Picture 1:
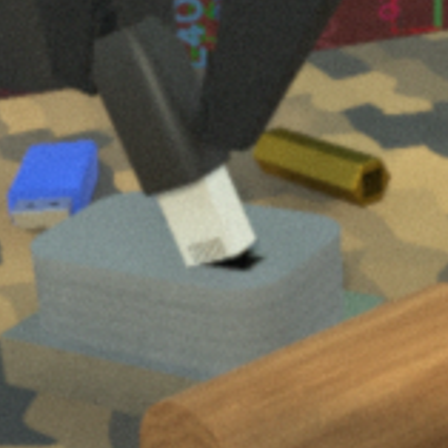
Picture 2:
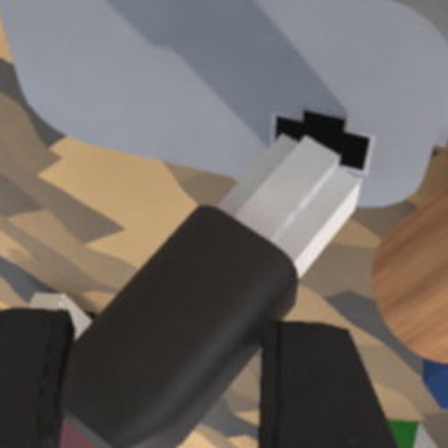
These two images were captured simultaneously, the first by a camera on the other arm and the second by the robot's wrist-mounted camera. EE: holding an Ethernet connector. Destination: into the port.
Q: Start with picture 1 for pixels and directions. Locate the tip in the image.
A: [221, 254]
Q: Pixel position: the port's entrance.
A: [227, 259]
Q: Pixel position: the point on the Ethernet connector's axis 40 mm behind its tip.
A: [130, 45]
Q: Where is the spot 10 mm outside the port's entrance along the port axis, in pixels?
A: [223, 208]
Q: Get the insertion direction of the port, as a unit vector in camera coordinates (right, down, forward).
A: [0.10, 0.89, 0.45]
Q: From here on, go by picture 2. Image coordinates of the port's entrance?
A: [320, 143]
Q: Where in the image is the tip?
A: [320, 170]
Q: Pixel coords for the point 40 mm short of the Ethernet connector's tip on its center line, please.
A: [110, 415]
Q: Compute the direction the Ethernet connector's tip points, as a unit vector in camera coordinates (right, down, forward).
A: [0.61, -0.71, 0.35]
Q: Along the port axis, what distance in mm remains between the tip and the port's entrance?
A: 2.2 mm
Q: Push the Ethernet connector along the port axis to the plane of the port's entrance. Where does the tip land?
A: [324, 157]
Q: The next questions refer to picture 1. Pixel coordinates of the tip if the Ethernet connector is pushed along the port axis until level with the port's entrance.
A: [222, 265]
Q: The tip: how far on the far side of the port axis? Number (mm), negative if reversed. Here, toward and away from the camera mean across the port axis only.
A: -2.5
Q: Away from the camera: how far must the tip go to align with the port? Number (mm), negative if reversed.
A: 2.5
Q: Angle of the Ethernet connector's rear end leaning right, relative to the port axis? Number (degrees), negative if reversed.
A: -18.3
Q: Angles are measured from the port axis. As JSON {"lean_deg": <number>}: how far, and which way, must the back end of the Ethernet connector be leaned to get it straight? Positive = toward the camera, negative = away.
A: {"lean_deg": 10.3}
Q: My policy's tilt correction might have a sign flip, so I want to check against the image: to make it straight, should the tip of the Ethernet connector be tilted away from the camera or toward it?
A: The tip should be tilted away from the camera.
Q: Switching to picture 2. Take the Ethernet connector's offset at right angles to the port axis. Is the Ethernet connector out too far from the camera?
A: Yes
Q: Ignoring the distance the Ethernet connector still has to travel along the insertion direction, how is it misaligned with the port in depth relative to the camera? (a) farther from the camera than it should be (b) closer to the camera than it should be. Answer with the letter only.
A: a
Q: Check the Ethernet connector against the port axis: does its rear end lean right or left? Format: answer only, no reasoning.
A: left
